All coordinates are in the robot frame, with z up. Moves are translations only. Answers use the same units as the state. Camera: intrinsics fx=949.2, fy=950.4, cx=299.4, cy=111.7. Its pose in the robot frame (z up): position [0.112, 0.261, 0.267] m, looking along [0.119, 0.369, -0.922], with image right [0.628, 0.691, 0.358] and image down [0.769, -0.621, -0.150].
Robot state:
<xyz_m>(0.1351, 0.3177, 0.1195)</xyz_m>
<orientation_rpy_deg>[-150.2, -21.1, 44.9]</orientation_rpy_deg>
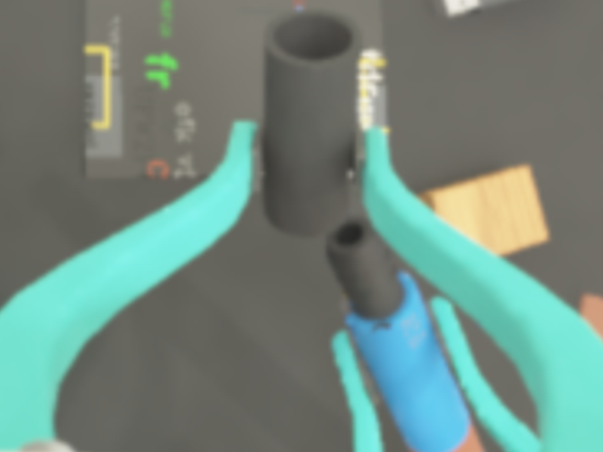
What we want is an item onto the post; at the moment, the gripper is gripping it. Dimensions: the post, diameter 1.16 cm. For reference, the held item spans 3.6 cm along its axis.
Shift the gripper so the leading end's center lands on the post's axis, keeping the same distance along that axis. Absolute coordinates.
(0.1351, 0.3233, 0.1195)

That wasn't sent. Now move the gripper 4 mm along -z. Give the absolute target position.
(0.1351, 0.3177, 0.1155)
